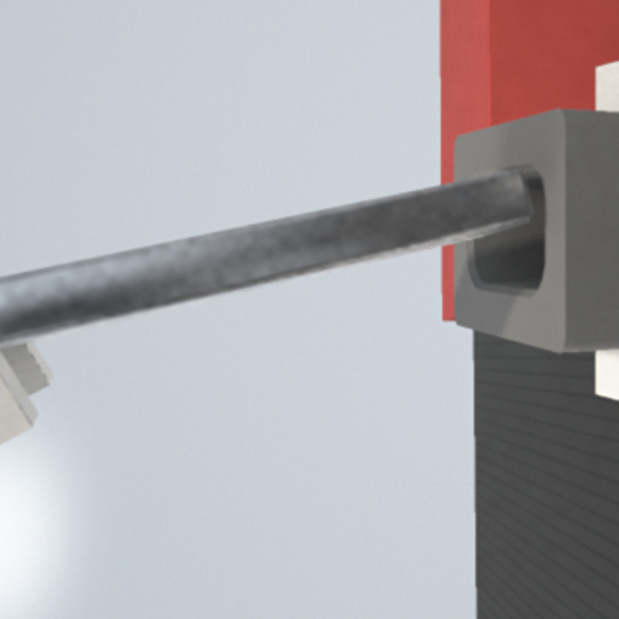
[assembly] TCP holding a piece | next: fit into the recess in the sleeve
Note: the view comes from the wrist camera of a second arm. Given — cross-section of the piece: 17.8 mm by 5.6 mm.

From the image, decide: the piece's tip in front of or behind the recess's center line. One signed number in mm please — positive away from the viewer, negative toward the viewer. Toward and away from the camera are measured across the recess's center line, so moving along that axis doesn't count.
-5.7
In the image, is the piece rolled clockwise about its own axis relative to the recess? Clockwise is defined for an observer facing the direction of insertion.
No
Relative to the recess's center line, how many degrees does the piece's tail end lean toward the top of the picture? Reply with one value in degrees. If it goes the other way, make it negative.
-12
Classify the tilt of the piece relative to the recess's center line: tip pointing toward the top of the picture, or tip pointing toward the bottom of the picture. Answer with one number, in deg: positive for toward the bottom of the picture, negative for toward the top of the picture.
-12
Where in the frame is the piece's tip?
(503, 203)
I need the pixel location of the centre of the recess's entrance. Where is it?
(502, 230)
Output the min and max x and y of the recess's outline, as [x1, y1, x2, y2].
[468, 170, 543, 289]
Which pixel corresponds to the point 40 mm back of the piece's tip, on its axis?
(110, 291)
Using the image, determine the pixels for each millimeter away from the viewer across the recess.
3.0
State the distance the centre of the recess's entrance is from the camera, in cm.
12.2 cm
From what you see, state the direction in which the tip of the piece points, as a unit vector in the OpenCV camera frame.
[0.89, -0.21, 0.41]
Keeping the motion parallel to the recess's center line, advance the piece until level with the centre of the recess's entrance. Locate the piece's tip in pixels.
(519, 204)
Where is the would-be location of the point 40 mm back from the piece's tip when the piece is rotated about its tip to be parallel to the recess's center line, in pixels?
(99, 199)
